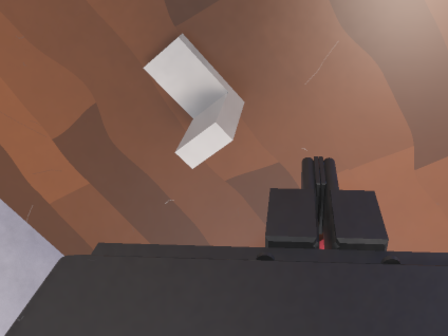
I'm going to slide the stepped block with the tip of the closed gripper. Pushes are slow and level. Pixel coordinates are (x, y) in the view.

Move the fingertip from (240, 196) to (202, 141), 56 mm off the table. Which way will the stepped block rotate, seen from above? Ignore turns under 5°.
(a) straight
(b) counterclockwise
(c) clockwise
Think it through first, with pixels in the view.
In the view, it goes mostly up.
The center of mass is at (203, 107). Projected to the push's height, it's at (193, 127).
The push's line passes through the center of mass.
Pushing up, through the center of mass, slides it with almost no turn.
Answer: a
